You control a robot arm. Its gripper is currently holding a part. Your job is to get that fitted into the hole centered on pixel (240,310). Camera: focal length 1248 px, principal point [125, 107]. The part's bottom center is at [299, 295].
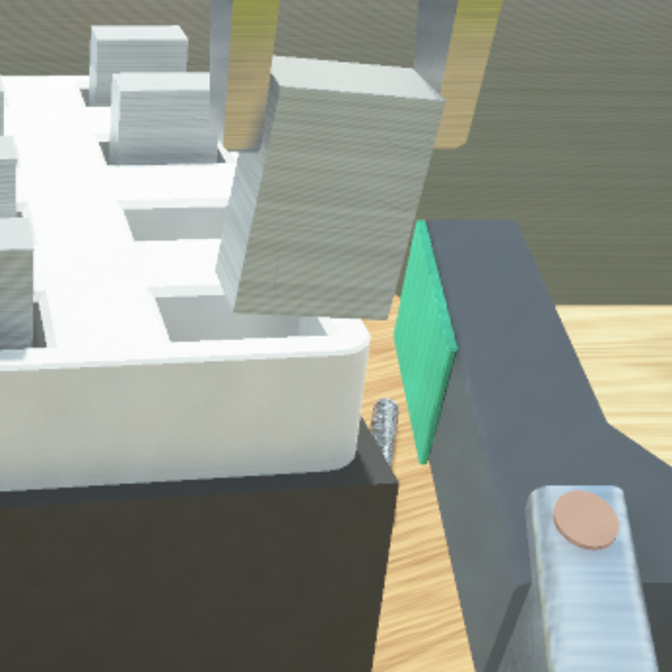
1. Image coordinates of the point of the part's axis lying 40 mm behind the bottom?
[349, 82]
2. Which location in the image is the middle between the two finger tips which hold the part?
[336, 141]
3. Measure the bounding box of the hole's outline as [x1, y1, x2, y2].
[154, 284, 330, 337]
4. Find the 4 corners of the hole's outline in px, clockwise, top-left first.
[154, 290], [303, 284], [330, 331], [172, 337]
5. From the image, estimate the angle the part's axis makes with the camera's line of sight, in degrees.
62 degrees
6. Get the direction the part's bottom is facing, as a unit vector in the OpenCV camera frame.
[-0.15, 0.92, 0.37]
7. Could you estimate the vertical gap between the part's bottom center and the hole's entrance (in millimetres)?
25.2 mm
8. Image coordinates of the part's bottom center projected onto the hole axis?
[250, 201]
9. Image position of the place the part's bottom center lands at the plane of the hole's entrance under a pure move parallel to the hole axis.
[286, 418]
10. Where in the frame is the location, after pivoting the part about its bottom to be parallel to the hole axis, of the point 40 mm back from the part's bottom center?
[322, 78]
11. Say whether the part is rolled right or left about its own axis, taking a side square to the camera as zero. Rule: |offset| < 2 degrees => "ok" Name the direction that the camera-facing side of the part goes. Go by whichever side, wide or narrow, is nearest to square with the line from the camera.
right
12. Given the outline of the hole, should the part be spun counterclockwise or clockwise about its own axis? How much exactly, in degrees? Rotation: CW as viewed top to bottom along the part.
0 degrees
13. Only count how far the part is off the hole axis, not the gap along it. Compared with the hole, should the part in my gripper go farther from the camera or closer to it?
It should go farther from the camera.
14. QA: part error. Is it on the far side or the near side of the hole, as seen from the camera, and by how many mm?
Near side, 37.5 mm
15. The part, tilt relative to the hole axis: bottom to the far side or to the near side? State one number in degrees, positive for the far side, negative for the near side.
+1
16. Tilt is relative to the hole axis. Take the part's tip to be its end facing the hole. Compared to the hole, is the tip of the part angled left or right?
Left.
